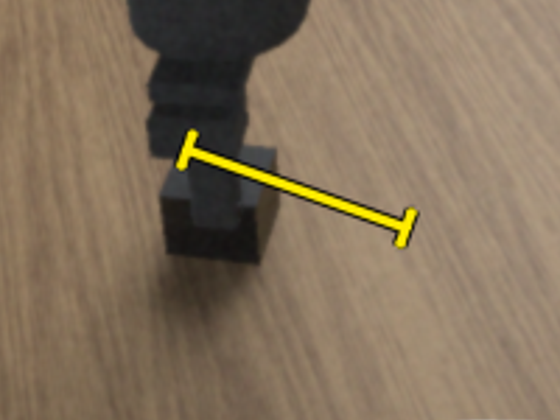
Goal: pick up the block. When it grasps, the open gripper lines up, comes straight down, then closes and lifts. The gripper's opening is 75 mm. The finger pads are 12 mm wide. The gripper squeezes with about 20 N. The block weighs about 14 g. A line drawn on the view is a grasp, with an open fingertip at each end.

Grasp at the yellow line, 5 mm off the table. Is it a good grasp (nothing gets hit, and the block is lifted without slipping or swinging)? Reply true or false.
false
